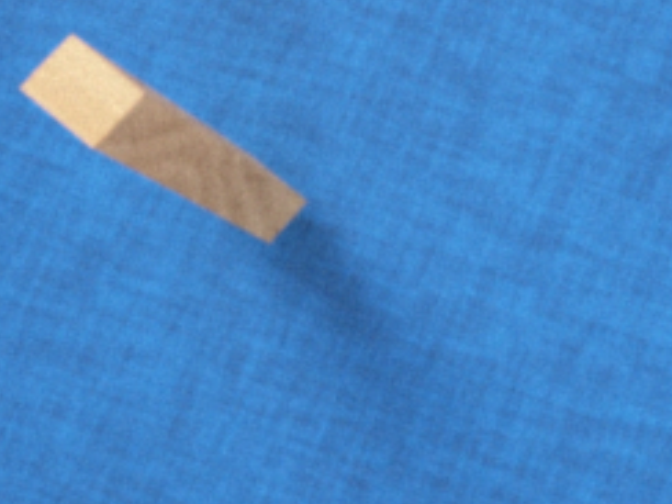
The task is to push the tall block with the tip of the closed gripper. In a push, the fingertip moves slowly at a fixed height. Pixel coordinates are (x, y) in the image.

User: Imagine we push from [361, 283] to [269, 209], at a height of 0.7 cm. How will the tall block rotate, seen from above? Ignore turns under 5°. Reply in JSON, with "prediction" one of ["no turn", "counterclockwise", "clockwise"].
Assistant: {"prediction": "no turn"}
